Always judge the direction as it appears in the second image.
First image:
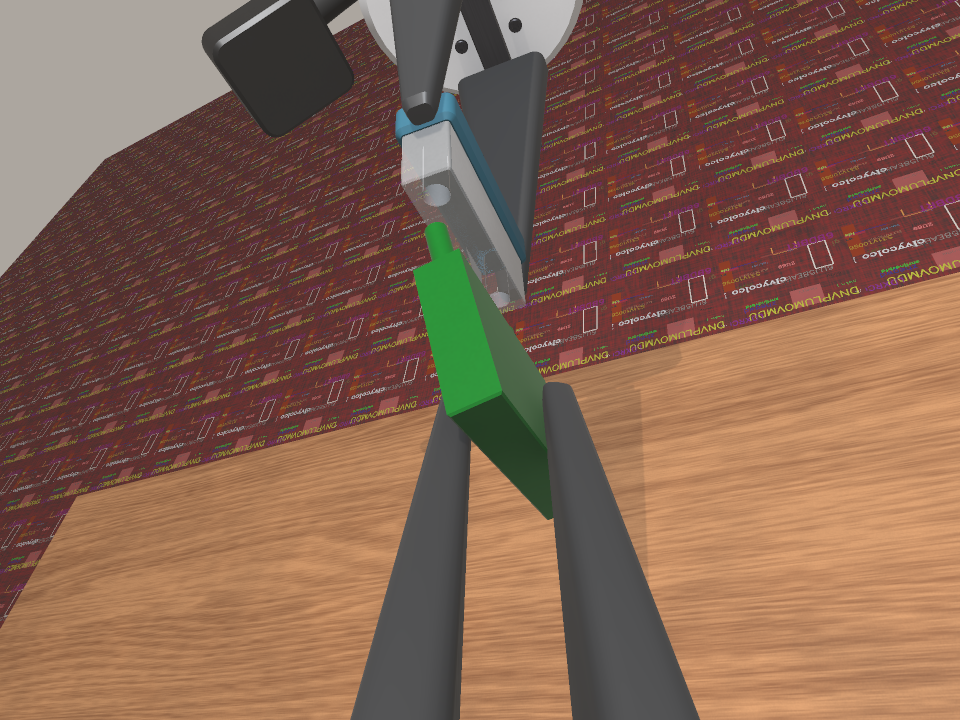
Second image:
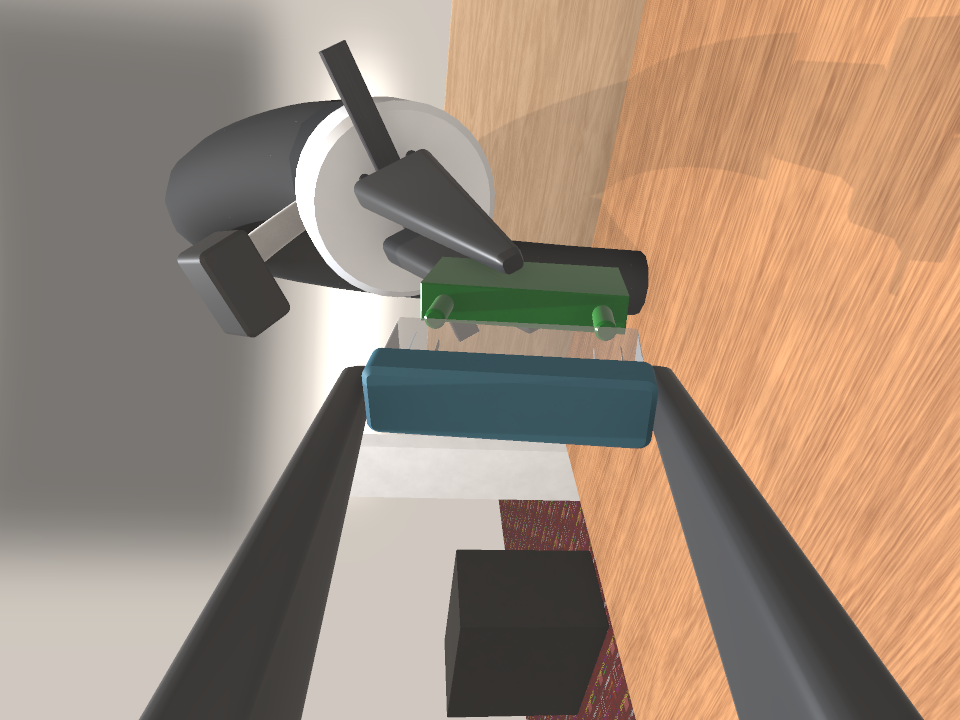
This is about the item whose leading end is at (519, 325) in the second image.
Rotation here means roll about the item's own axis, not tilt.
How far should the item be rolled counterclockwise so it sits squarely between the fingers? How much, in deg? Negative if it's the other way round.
+23
